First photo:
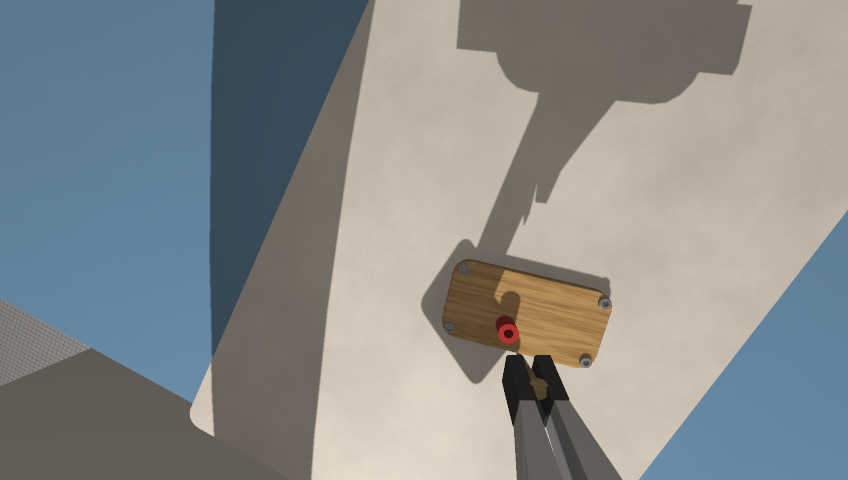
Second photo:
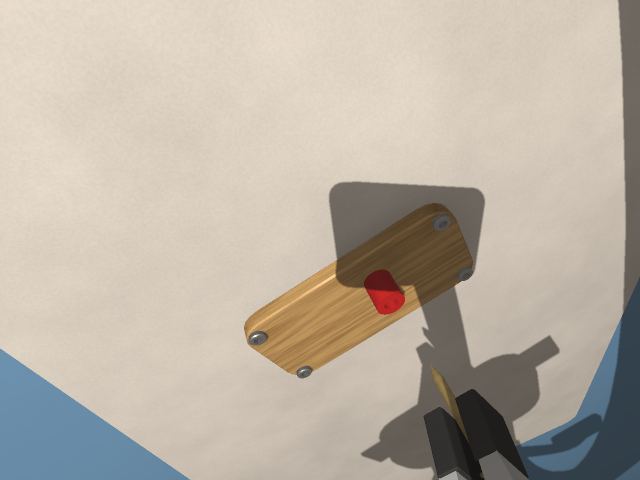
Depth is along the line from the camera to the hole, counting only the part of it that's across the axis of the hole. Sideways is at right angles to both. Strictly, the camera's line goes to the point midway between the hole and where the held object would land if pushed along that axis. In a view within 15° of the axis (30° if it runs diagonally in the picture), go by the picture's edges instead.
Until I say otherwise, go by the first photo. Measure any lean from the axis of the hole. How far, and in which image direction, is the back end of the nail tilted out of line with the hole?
4° to the right

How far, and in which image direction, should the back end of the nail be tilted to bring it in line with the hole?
4° to the left

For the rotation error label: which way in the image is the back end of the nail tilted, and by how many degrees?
Right, 4°

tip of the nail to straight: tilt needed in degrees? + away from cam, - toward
-5°

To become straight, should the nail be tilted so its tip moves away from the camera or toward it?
It should be tilted so its tip moves toward the camera.

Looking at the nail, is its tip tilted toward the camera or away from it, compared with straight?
away

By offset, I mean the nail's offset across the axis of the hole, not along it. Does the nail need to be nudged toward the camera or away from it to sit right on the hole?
Away from it

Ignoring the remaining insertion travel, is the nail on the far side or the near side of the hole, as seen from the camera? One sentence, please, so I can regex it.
It is on the near side.
